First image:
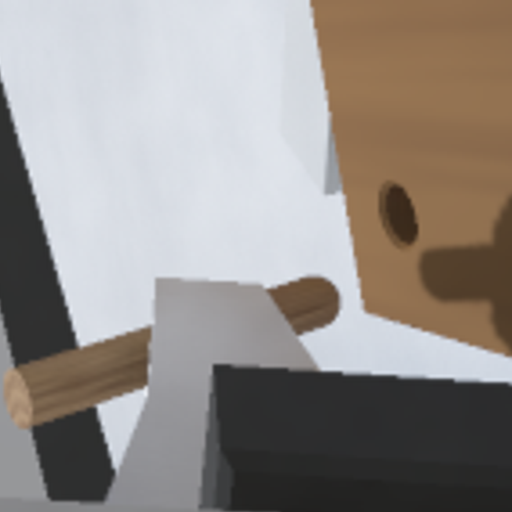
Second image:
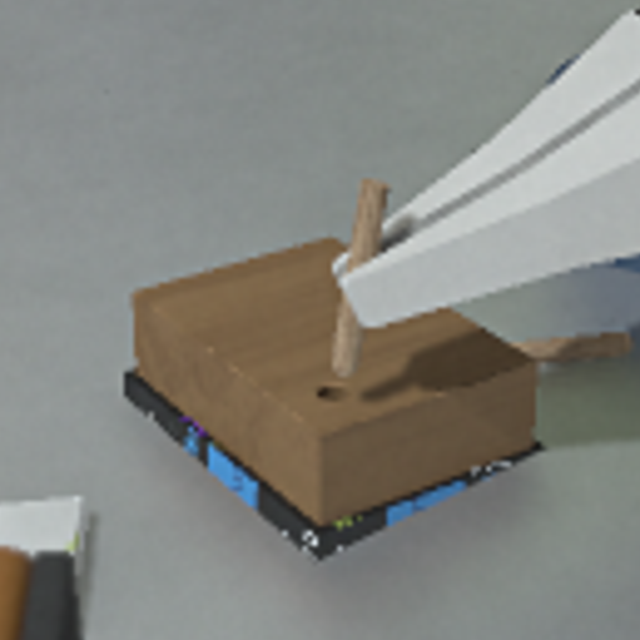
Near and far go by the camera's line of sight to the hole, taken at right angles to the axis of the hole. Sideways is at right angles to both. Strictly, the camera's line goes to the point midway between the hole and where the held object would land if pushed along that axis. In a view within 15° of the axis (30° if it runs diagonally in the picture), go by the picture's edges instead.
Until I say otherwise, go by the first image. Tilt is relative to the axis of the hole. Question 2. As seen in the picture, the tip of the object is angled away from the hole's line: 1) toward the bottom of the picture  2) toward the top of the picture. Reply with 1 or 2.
2
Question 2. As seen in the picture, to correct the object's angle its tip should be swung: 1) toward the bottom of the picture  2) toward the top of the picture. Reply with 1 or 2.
1
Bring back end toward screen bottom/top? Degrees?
Toward screen top, 2°
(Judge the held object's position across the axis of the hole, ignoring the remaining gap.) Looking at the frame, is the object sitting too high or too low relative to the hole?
Too low
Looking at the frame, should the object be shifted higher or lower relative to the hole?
Higher
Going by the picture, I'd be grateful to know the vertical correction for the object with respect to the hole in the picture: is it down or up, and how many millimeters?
Up, 6 mm
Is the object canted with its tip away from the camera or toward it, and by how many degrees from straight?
Tip away from the camera, 11°
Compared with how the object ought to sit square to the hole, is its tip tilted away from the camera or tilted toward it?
Away from the camera
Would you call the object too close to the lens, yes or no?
No
